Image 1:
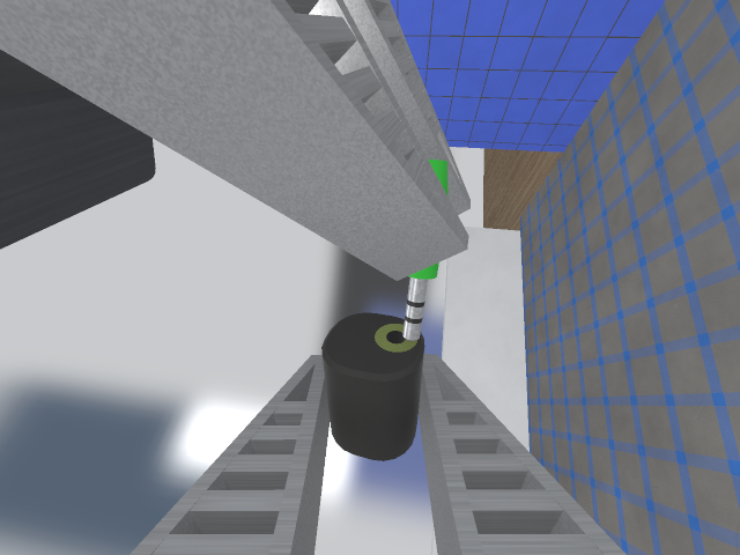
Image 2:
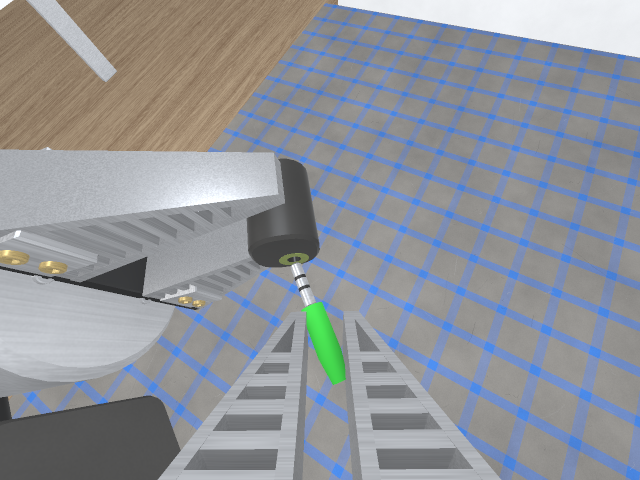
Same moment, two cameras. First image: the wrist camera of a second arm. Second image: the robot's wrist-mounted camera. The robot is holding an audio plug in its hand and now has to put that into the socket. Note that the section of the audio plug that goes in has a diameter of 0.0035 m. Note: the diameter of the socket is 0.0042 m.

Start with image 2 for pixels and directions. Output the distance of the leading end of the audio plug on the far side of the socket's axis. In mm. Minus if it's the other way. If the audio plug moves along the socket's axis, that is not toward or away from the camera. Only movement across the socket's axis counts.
3
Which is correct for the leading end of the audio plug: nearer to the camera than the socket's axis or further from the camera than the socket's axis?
further
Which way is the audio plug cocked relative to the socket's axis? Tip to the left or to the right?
left
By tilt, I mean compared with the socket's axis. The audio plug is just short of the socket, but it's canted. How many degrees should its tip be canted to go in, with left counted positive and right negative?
-13°
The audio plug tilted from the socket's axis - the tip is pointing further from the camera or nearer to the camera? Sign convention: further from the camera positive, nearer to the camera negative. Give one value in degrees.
-1
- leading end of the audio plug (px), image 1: (410, 338)
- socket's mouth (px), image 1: (396, 337)
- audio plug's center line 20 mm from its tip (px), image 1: (423, 243)
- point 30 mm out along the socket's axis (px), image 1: (401, 194)
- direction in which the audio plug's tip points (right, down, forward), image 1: [-0.08, 0.95, 0.30]
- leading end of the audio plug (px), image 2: (295, 264)
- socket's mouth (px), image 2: (294, 259)
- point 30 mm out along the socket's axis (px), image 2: (307, 368)
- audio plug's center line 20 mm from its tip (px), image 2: (319, 326)
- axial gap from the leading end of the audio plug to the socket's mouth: 0 mm
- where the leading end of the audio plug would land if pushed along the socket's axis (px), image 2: (294, 263)
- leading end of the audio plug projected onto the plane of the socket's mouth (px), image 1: (410, 339)
